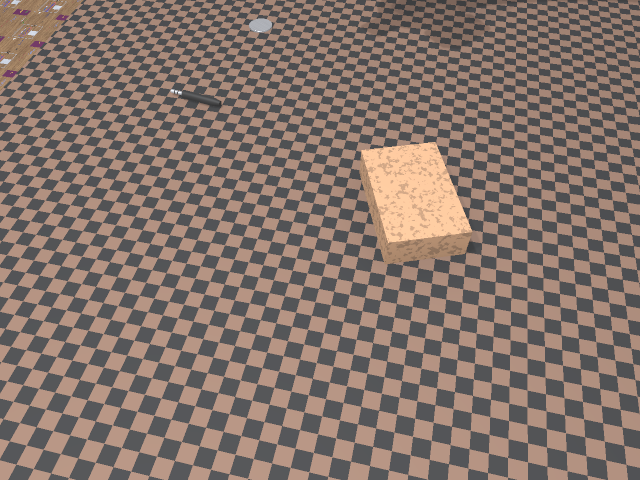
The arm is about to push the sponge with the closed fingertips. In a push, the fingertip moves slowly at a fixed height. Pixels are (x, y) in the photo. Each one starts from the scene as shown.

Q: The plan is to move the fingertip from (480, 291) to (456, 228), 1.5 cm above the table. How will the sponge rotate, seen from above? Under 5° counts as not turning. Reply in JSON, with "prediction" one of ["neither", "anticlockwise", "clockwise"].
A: {"prediction": "anticlockwise"}

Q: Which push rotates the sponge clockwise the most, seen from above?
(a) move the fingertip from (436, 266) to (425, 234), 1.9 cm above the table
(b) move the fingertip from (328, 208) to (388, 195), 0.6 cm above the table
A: (b)

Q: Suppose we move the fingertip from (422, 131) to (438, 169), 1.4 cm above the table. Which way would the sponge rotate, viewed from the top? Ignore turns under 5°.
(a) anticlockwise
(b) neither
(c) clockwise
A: c

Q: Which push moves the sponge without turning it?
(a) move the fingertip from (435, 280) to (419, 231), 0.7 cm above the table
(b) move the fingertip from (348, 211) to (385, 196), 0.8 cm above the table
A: (a)

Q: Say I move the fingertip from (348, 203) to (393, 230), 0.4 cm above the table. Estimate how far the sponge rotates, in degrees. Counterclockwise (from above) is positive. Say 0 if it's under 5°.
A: 22

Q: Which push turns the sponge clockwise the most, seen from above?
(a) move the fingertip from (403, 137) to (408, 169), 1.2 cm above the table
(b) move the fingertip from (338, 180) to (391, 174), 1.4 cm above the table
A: (b)

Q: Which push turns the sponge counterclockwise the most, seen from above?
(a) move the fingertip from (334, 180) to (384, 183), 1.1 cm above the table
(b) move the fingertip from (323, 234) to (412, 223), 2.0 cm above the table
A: (b)

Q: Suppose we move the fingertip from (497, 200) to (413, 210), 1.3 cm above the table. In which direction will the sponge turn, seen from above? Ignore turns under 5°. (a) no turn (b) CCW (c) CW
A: c
